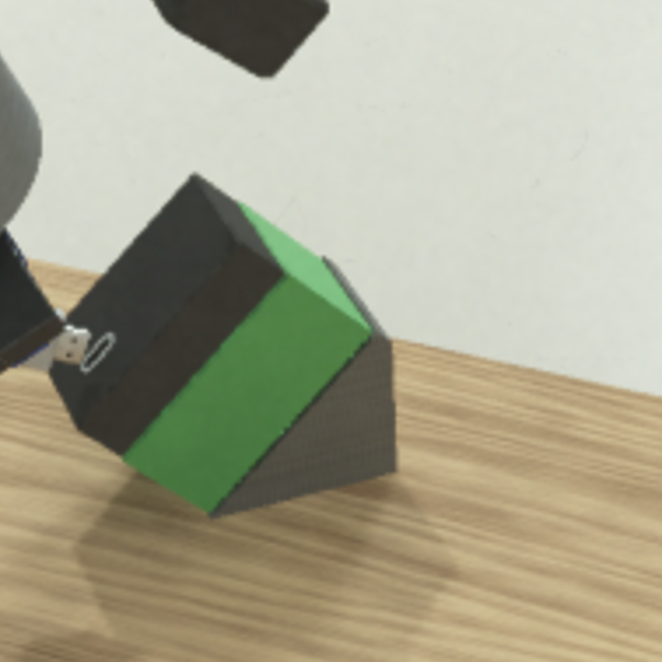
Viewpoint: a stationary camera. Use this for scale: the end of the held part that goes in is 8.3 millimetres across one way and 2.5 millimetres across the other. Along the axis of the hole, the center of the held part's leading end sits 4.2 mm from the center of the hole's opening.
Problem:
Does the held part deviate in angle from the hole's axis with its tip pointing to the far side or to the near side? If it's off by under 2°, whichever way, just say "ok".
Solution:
near side
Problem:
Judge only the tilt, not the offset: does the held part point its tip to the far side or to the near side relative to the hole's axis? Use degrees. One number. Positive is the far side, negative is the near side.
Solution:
-22.4
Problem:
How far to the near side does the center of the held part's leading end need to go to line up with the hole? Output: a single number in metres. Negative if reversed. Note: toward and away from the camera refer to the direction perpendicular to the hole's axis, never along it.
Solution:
-0.001
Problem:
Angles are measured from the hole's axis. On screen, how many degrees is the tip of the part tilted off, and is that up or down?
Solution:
18.7°, up
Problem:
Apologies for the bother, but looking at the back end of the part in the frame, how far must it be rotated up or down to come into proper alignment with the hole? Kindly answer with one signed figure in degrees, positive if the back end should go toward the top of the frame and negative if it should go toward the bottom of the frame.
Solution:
+18.7°
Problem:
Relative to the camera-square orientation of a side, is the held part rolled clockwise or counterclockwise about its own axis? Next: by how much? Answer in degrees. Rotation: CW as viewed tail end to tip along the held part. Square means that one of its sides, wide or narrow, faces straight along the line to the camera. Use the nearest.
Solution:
Unclear from this view: probably between 55.0° clockwise and 11.0° clockwise. I'd look again from closer, or from another side.
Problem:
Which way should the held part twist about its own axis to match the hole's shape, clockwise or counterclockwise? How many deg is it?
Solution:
Hard to tell from this view: somewhere between 11.0° clockwise and 33.0° counterclockwise. A closer look or another angle would help.
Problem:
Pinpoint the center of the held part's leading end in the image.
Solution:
(85, 349)
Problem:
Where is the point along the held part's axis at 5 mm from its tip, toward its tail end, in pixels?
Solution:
(64, 343)
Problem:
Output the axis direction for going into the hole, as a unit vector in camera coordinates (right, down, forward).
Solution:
[0.63, 0.49, 0.60]
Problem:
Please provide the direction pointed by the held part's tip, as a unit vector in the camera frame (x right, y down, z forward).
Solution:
[0.93, 0.25, 0.28]
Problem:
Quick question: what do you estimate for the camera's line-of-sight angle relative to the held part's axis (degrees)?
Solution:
81.8
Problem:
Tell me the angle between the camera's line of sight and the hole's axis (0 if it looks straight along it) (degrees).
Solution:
58.7
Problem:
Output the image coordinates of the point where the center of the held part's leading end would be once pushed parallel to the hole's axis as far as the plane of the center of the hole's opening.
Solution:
(98, 357)
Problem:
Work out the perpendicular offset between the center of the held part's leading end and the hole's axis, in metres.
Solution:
0.002
